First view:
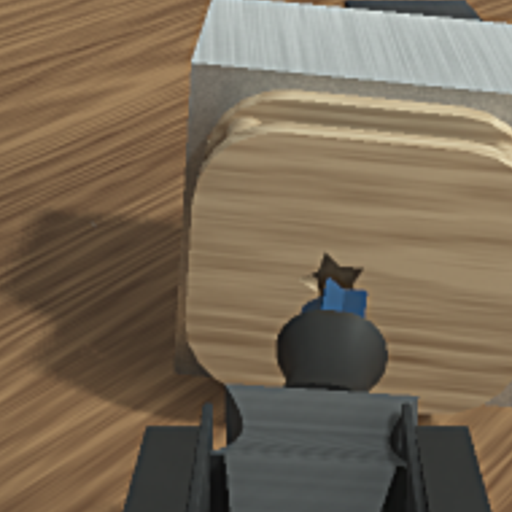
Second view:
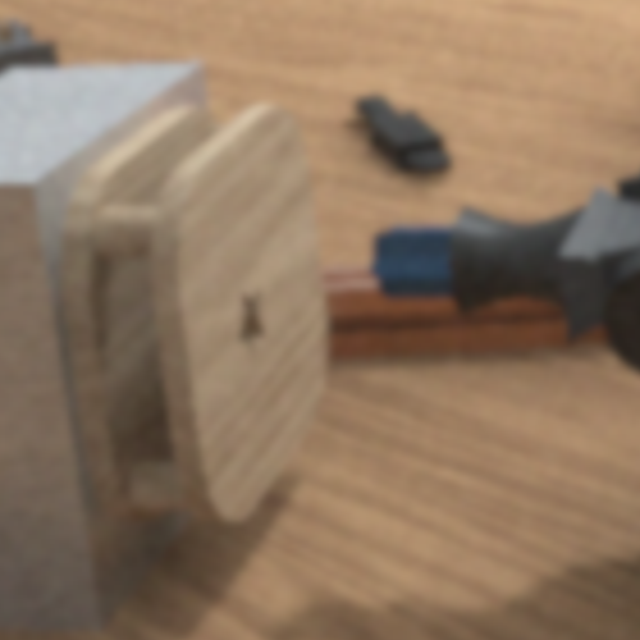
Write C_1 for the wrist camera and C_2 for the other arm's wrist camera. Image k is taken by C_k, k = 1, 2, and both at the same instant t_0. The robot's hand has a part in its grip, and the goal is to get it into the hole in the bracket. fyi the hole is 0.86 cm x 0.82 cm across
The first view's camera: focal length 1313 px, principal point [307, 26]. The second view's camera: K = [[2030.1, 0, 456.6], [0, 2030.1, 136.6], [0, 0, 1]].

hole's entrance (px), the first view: [333, 282]
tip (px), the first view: [338, 303]
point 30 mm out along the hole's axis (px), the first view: [324, 442]
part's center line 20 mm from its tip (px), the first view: [322, 417]
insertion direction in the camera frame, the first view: [0.05, -0.37, 0.93]
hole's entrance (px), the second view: [251, 324]
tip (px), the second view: [378, 260]
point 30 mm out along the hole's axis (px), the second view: [527, 322]
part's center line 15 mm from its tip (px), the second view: [517, 260]
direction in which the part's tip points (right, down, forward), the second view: [-0.96, 0.01, 0.29]
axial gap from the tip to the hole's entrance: 14.7 mm
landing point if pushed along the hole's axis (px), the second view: [245, 261]
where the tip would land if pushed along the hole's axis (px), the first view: [341, 235]

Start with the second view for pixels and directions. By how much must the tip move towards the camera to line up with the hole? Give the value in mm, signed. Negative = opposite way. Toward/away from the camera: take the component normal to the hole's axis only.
-1.9

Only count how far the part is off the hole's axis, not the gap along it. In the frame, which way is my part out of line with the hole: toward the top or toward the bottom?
top

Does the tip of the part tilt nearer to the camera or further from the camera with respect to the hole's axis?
further

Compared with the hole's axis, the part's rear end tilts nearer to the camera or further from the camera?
nearer
